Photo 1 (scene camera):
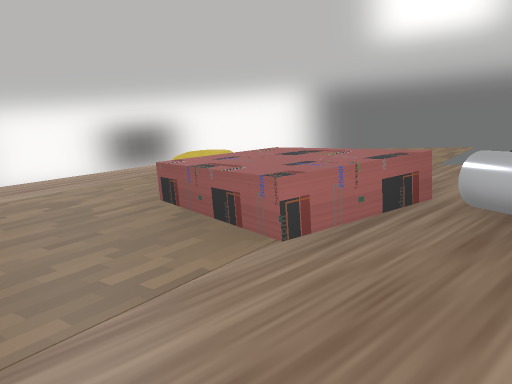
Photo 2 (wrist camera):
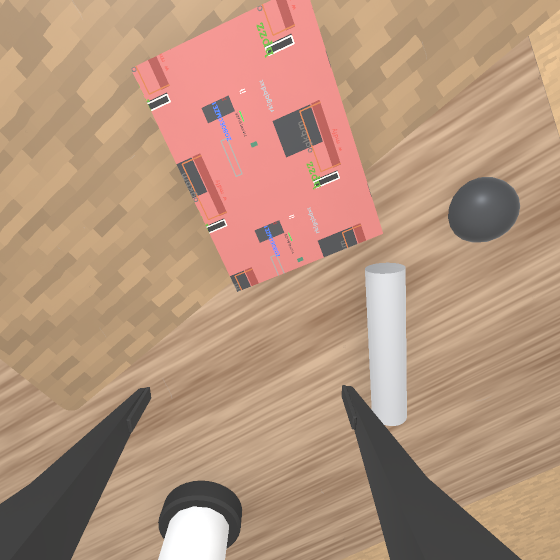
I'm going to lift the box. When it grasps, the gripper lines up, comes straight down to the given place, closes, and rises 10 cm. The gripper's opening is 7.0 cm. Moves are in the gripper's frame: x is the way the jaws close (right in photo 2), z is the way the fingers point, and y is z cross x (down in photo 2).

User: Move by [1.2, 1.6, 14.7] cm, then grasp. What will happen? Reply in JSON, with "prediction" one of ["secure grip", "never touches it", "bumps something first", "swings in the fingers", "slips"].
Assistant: {"prediction": "never touches it"}

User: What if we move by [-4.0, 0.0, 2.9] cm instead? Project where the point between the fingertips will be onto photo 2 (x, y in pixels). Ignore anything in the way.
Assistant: [162, 351]

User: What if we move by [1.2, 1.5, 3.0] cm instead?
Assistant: [278, 377]

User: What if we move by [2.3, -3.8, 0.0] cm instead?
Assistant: [311, 293]

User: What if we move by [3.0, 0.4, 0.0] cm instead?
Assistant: [327, 400]
